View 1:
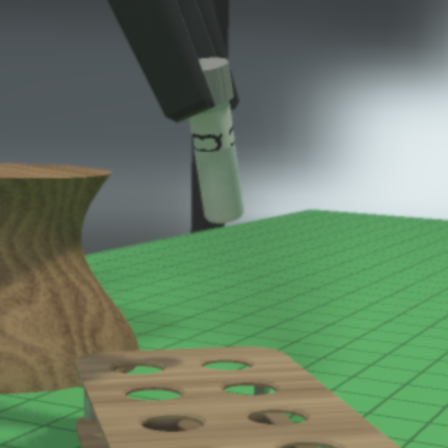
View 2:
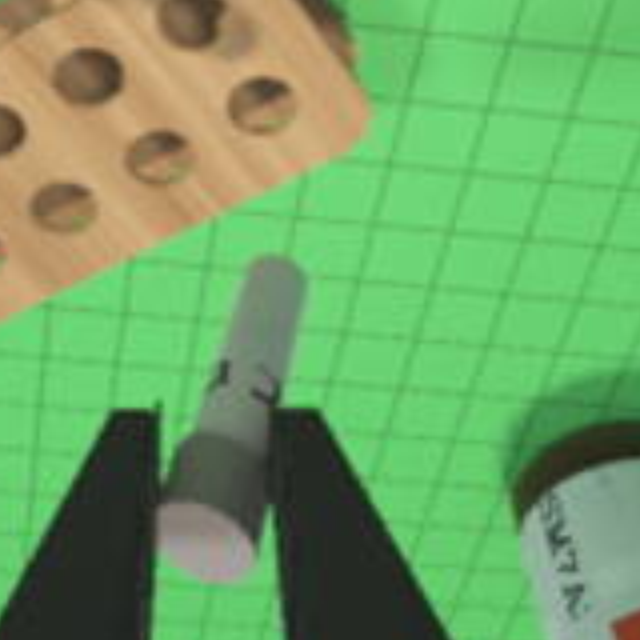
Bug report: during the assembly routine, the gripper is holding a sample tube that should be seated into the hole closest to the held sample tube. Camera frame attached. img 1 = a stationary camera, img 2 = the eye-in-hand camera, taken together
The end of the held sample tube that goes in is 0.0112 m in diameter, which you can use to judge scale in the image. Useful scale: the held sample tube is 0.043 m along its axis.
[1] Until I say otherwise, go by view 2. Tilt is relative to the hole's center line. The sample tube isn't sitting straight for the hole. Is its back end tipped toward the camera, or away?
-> Toward
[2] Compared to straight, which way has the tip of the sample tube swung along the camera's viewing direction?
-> Away from the camera
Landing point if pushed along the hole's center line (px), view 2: (263, 101)
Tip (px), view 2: (278, 277)
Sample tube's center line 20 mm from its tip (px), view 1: (214, 147)
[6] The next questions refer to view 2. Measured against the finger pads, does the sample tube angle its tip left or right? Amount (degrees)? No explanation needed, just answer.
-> Right, 17°
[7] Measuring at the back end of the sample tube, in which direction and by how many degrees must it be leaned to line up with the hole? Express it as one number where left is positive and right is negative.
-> -17°
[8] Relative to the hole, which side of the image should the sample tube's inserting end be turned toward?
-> Left
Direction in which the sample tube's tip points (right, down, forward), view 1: [0.11, 0.87, 0.48]
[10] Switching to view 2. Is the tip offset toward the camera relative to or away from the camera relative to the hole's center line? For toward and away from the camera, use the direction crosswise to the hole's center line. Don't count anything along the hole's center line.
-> Toward
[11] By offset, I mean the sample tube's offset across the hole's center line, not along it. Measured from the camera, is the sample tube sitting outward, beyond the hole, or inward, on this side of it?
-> Inward
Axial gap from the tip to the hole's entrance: 43 mm
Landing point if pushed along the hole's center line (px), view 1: (222, 362)
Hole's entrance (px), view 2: (262, 107)
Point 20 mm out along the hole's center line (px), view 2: (268, 180)
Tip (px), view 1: (224, 216)
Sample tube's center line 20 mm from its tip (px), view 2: (248, 383)
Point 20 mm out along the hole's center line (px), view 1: (228, 295)
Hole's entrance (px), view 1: (226, 363)
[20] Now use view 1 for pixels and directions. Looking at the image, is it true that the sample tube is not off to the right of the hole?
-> Yes
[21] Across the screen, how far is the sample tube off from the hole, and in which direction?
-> 1 mm to the left
